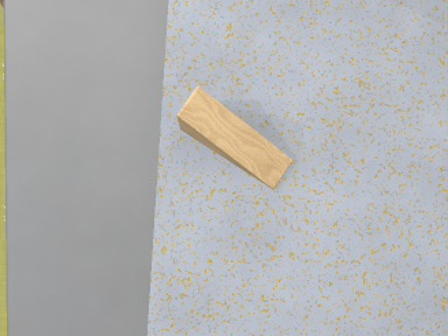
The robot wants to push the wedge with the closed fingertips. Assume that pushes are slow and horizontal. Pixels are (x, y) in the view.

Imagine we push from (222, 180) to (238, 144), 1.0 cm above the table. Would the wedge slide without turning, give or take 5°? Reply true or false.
false
